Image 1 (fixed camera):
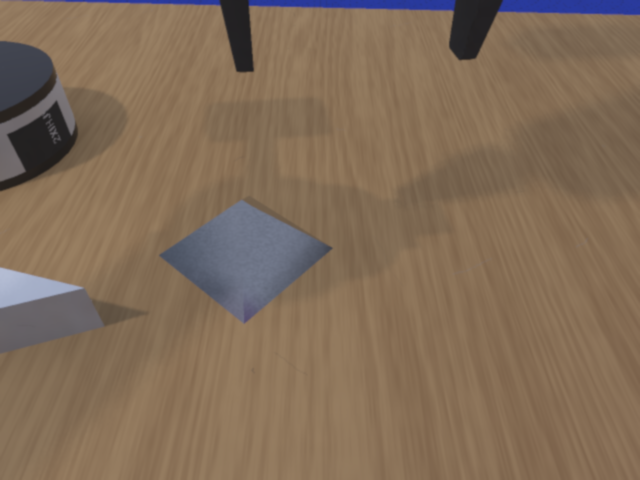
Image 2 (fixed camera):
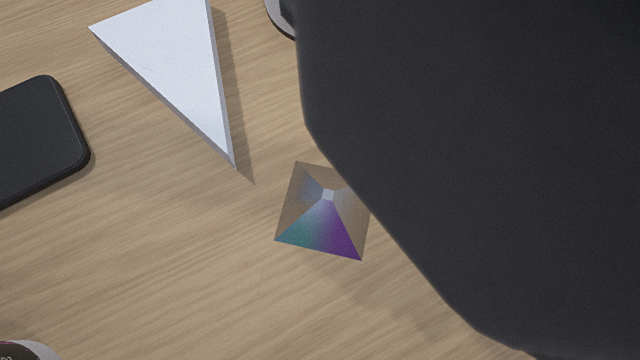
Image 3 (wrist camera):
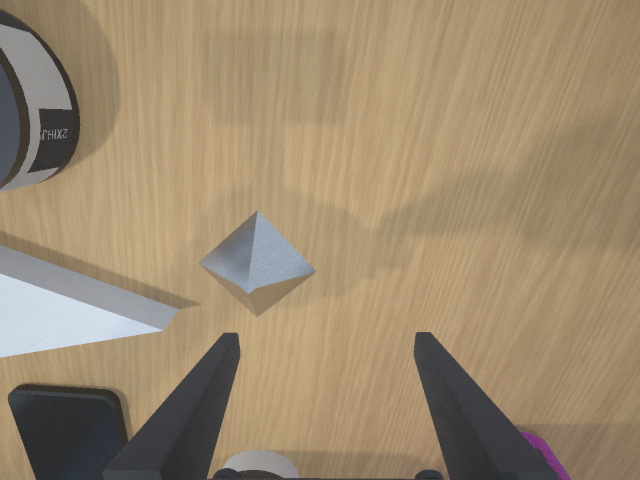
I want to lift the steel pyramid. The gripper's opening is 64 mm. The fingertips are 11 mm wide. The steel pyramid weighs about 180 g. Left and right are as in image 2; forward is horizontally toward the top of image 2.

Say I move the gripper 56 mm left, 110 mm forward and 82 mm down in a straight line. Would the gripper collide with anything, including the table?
Yes.
